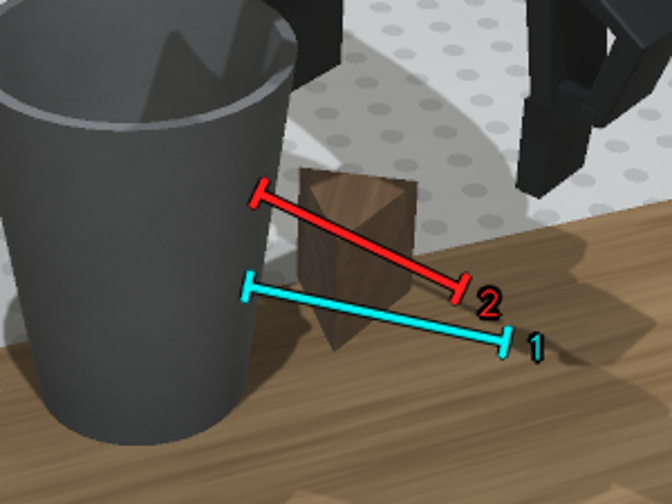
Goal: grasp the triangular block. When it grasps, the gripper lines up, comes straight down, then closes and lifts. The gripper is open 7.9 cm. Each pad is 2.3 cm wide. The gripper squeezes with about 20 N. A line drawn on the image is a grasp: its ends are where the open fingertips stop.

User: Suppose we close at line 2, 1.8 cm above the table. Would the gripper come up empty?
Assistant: No.
